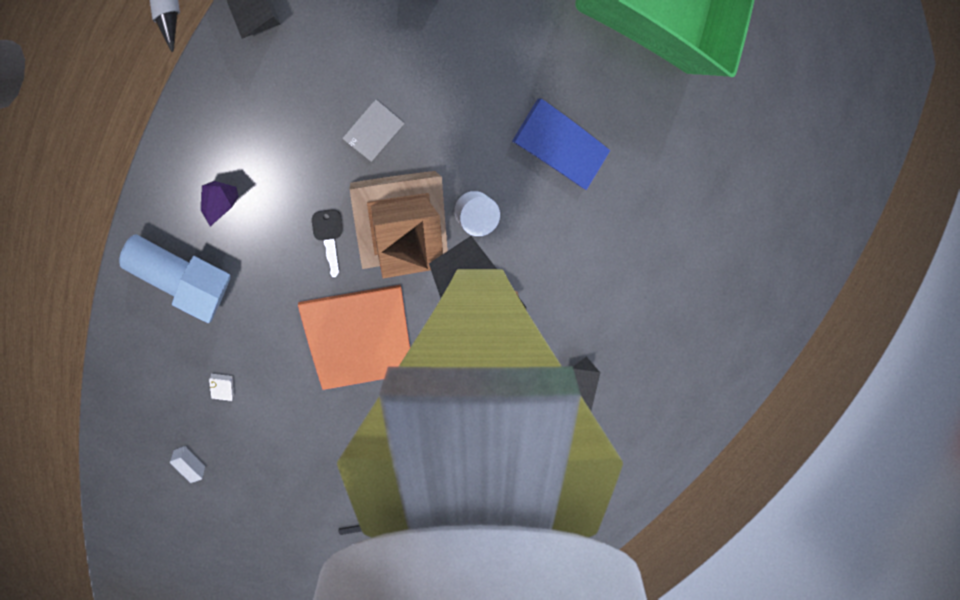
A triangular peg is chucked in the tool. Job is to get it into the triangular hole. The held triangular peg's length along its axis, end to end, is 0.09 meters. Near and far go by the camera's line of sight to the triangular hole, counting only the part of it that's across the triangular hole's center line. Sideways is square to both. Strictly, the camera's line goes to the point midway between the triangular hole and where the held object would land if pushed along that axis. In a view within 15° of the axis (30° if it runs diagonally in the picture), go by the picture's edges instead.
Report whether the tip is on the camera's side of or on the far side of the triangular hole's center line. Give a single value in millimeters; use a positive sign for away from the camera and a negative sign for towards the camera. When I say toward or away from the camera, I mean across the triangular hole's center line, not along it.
+17.8

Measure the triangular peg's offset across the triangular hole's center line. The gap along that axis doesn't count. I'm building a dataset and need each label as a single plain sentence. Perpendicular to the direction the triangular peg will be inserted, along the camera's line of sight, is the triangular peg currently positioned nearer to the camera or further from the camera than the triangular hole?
It is positioned further from the camera.
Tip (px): [457, 260]
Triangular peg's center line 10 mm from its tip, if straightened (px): [462, 267]
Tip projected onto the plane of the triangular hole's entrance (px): [455, 258]
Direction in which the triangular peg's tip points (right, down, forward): [-0.22, -0.40, 0.89]

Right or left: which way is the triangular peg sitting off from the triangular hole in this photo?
right

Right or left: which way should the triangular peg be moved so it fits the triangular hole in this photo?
left
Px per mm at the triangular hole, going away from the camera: 1.8

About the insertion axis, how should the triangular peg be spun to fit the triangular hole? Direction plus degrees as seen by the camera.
CCW 3°

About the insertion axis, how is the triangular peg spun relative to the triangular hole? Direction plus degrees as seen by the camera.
CW 3°
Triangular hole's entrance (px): [410, 247]

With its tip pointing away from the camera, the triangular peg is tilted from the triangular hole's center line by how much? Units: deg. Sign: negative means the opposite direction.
+5
